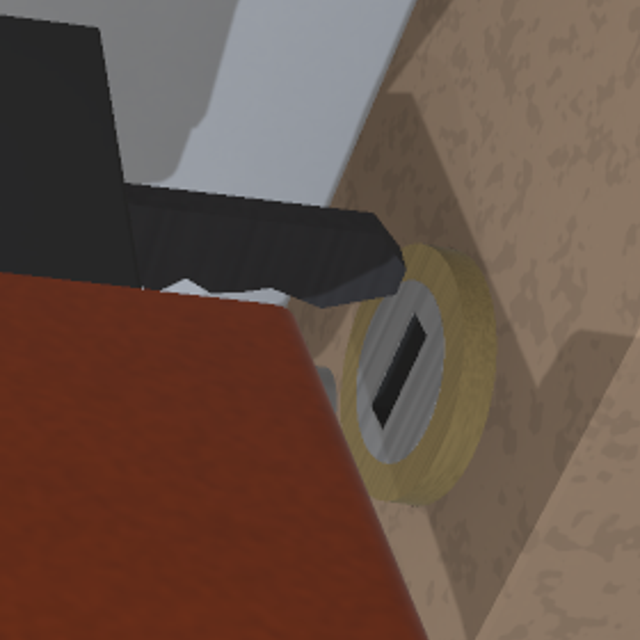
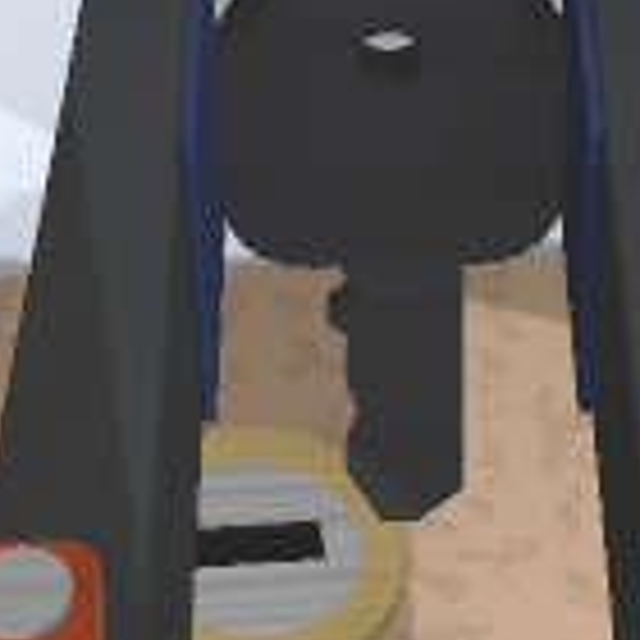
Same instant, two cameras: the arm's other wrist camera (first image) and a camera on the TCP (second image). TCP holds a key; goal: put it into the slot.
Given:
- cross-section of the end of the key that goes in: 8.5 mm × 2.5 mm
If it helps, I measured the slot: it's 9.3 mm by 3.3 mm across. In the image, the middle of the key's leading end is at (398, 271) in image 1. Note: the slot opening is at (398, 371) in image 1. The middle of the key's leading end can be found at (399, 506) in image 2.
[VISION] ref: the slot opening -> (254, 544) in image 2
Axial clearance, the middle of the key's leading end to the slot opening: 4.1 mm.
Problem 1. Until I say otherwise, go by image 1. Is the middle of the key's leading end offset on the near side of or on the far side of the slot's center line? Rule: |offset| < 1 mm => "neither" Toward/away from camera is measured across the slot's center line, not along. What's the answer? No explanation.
Near side
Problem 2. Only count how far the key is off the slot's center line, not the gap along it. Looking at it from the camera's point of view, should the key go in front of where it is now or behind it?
behind
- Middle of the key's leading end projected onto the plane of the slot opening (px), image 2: (393, 544)
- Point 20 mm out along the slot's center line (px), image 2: (275, 346)
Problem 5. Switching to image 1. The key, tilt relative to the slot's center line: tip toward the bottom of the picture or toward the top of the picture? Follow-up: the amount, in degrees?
Up, 3°
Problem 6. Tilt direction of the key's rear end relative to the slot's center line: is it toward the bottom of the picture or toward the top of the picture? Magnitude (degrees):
Down, 3°
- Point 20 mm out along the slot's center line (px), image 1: (160, 332)
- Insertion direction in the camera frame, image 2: [-0.10, 0.73, 0.68]
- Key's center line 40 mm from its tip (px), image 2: (389, 36)
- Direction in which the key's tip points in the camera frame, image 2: [0.02, 0.77, 0.64]
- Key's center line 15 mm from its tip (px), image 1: (205, 248)
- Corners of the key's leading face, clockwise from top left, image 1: (400, 247), (406, 269), (396, 294), (390, 272)
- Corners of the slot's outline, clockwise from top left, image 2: (182, 529), (319, 520), (326, 559), (187, 569)
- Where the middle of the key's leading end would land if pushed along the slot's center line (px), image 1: (447, 279)
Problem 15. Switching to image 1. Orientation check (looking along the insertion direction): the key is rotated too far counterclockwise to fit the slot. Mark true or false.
False
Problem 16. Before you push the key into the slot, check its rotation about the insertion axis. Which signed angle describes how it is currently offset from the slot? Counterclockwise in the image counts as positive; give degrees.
-9°
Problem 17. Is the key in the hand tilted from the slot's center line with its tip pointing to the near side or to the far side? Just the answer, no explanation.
Near side
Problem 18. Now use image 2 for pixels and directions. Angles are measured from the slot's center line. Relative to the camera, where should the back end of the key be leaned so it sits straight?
Toward the camera
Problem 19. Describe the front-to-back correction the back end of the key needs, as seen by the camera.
Leaning toward the camera
